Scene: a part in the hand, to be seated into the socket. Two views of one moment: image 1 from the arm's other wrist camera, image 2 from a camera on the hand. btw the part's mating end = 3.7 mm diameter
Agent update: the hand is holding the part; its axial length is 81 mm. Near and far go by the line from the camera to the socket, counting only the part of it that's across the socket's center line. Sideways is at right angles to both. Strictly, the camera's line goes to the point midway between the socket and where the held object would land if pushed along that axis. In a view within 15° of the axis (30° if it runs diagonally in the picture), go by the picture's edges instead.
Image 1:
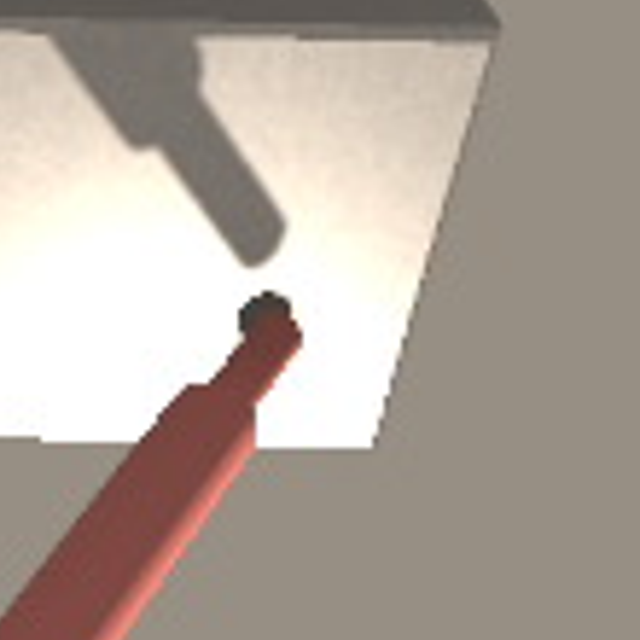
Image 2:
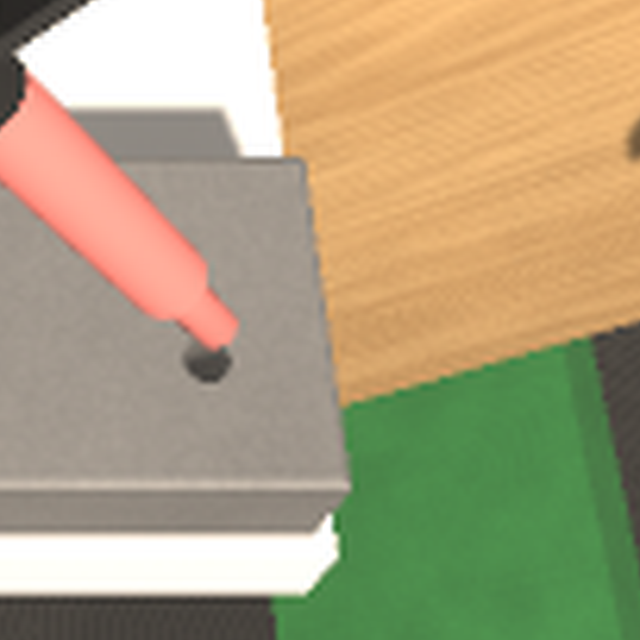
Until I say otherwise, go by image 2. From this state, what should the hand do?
Tilt the part's back end 23 deg right and 17 deg to the far side, pivoting on its leading end. Move the part 1 mm right and 1 mm to the near side. Then guide it straight in.
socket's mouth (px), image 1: (264, 317)
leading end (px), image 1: (277, 335)
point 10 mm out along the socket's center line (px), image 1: (286, 392)
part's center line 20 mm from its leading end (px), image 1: (165, 486)
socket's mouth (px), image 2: (207, 360)
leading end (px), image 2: (215, 326)
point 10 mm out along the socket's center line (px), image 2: (230, 314)
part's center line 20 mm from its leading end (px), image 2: (133, 245)
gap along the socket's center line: 5 mm
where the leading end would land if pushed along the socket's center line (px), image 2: (204, 347)
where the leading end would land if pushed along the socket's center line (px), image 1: (267, 302)
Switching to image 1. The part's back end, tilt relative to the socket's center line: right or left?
left
